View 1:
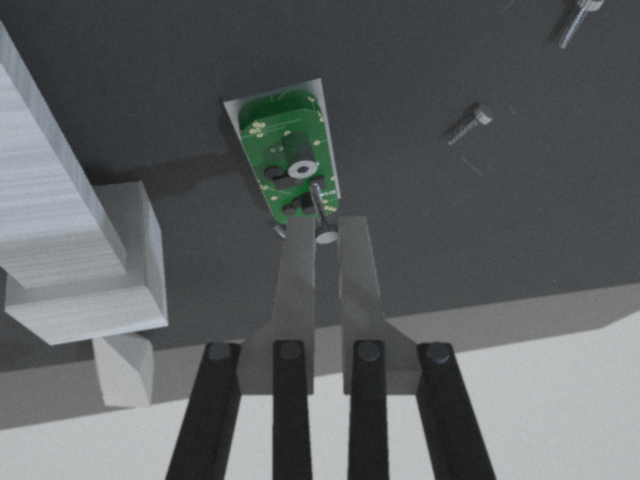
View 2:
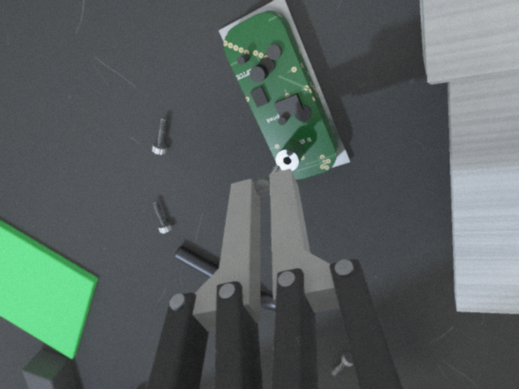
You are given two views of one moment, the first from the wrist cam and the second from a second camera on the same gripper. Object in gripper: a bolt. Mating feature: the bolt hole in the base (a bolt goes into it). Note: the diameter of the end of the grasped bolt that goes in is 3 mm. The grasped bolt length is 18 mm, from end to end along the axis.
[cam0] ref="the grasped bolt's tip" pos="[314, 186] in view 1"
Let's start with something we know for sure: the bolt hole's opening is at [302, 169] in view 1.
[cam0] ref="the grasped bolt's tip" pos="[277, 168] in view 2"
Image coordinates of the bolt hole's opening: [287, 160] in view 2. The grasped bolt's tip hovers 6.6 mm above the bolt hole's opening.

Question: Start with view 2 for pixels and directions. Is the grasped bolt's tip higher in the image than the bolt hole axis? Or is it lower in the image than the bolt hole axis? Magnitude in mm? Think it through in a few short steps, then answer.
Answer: Tip at [277, 168], bolt hole at [287, 160]
Gap along the axis ≈ 6.6 mm
Pushed straight in, it lands at [282, 161]
Its miss has a component of 1.4 px down in the image
Scale that way ≈ 2.25 px/mm
Offset = 1.4 / 2.25 = 0.6 mm
Answer: 0.6 mm lower

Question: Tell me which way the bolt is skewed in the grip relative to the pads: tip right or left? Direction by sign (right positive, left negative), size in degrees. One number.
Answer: 13

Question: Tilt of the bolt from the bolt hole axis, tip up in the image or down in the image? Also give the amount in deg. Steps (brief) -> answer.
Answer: Tip at [277, 168]
10 mm back along its center line: [270, 178]
If it were straight, that would be at [270, 179]
The difference has a component of 0.2 px up in the image
At about 2.39 px/mm, that's 0.2 / 2.39 = 0.1 mm
Its rear end leans asin(0.1 / 10) = 1° that way, so its tip points down in the image
Answer: 1° down
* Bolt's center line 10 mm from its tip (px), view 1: [321, 214]
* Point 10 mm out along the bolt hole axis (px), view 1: [309, 196]
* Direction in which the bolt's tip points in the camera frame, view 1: [-0.23, -0.88, 0.43]
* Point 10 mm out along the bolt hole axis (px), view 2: [280, 171]
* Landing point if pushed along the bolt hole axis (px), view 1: [309, 168]

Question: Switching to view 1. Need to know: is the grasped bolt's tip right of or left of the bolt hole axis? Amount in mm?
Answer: 2.2 mm right

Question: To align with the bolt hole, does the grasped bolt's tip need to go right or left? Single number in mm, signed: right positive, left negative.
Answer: -2.2
